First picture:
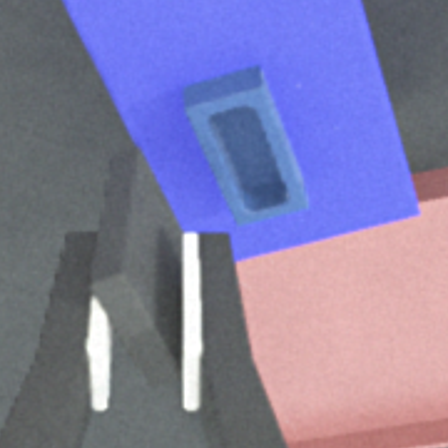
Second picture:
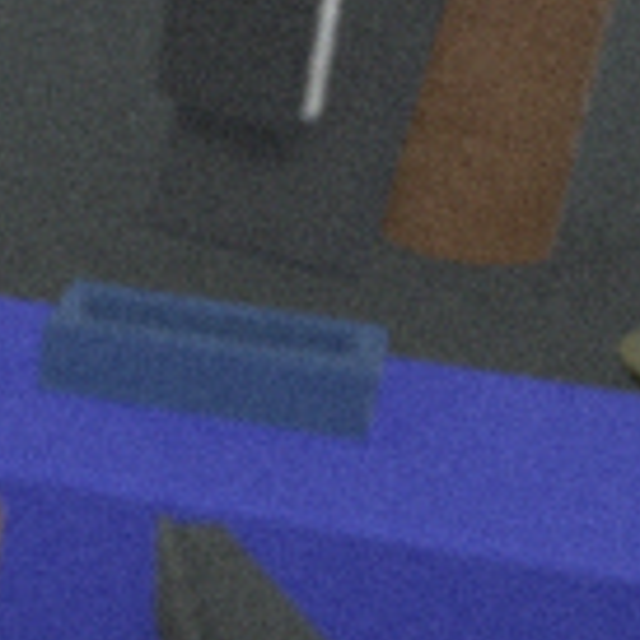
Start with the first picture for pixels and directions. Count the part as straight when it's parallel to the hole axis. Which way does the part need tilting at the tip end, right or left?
Left
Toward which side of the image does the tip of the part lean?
Right
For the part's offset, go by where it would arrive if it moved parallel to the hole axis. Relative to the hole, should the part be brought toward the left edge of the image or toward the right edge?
It should be brought toward the right edge.
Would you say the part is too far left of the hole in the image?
Yes
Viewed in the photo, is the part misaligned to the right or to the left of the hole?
Left
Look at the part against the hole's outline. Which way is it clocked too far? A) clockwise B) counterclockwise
B
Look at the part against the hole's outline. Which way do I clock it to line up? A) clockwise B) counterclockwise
A
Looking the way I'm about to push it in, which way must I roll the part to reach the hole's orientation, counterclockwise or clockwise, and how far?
Clockwise, 3°.
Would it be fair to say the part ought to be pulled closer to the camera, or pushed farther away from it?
pulled
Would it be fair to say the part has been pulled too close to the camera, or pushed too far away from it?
pushed
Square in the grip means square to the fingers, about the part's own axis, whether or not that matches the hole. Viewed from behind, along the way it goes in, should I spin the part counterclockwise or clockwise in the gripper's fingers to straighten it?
clockwise
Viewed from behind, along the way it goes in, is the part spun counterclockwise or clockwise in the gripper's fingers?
counterclockwise
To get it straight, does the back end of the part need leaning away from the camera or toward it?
Away from the camera
